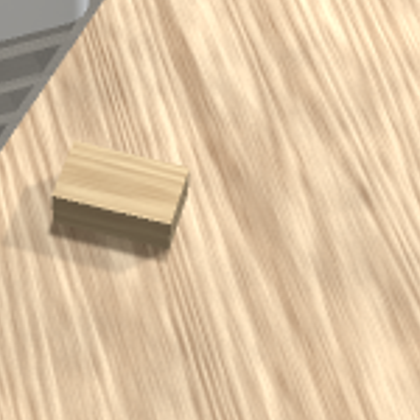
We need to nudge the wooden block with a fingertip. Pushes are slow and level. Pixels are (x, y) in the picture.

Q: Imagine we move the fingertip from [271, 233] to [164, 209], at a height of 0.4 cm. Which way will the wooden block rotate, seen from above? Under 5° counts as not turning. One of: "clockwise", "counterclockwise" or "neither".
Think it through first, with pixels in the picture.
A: In the picture, it goes mostly left.
The center of mass is at [121, 194]. Projected to the push's height, it's at [121, 199].
The push's line passes through the center of mass.
Pushing left, through the center of mass, slides it with almost no turn.
Answer: neither
